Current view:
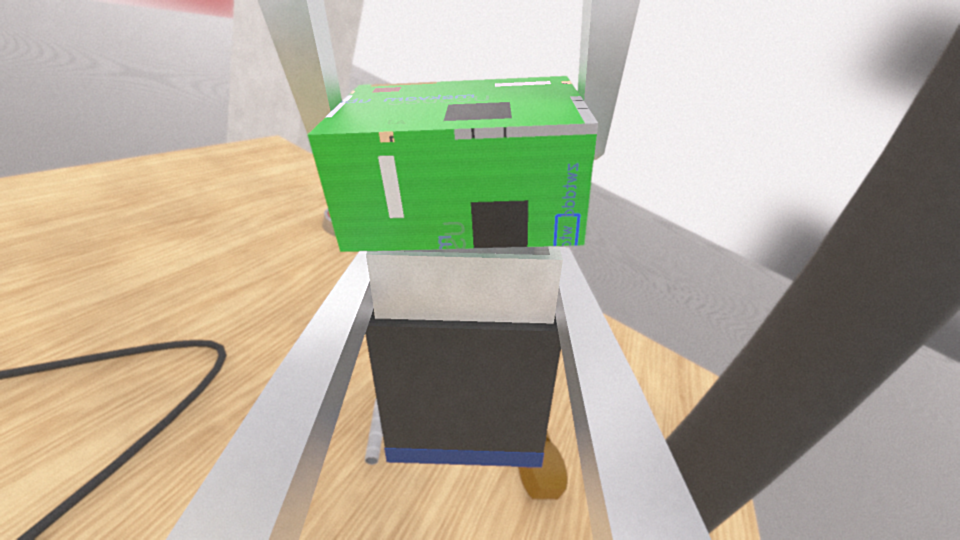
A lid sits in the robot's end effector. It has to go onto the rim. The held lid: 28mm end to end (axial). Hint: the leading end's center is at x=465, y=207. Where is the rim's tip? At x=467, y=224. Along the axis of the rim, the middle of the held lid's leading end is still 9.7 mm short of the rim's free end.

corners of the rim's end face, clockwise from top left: x=392, y=196, x=547, y=201, x=562, y=259, x=365, y=254
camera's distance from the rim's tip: 13.0 cm
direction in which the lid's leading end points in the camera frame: [0.05, 0.81, 0.58]
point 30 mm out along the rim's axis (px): x=467, y=122
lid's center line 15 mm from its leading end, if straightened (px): x=465, y=153
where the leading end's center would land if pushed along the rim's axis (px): x=465, y=238

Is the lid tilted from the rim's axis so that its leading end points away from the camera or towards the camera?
away

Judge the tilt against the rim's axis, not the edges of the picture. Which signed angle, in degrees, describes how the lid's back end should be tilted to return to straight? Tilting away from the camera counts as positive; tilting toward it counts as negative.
+2°

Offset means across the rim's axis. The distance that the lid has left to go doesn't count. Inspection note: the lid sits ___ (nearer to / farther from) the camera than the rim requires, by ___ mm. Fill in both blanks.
Nearer to, 8.6 mm

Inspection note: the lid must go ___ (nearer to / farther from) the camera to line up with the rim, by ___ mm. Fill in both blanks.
Farther from, 8.6 mm

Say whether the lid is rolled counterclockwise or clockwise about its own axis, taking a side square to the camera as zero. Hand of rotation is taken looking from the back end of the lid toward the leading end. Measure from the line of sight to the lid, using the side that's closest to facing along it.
clockwise

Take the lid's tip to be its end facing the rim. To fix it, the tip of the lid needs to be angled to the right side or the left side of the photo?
It needs to be angled to the left side.

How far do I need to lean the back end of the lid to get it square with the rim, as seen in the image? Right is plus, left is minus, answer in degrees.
4°
